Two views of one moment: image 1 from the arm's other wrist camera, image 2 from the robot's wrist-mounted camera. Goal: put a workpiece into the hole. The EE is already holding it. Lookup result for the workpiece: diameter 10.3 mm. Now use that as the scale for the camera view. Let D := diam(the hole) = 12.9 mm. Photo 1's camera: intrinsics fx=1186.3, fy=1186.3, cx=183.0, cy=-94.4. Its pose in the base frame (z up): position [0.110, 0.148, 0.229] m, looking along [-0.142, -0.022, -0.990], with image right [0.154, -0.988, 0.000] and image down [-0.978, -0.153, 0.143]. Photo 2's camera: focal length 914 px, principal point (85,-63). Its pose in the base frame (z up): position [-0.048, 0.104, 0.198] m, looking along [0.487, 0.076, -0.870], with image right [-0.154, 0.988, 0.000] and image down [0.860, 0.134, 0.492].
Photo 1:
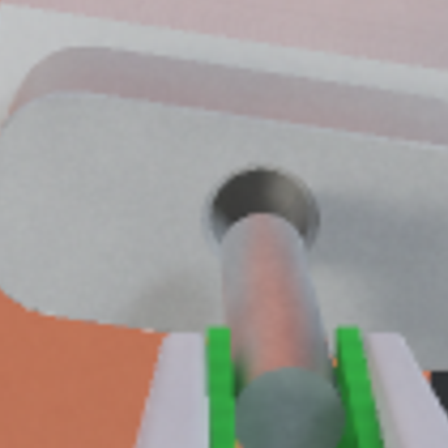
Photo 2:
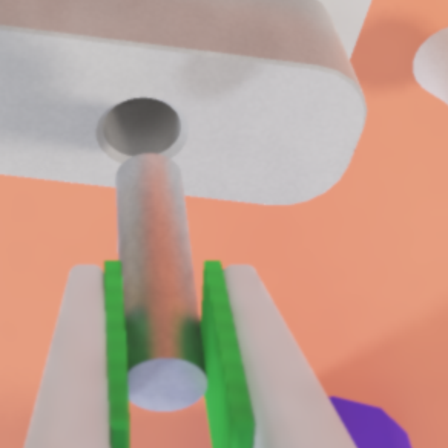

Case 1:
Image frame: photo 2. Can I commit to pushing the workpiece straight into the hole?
Yes. It's lined up and straight, so guide it straight in.
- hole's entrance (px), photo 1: (260,220)
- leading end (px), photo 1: (262,254)
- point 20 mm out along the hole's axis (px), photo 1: (271,293)
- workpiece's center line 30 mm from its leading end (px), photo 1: (284,391)
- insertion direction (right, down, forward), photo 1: [0.00, -0.14, 0.99]
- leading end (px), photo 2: (148,178)
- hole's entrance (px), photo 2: (142,132)
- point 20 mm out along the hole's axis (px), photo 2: (149,226)
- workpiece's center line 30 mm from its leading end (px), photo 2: (162,351)
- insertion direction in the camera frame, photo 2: [0.00, -0.49, 0.87]
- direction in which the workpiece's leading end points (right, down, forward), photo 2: [0.00, -0.49, 0.87]
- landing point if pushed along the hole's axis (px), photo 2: (144,133)
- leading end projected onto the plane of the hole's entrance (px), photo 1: (257,219)
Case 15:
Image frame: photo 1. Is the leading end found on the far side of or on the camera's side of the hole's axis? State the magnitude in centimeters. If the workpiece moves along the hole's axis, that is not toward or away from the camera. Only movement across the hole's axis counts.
camera's side, 0.02 cm
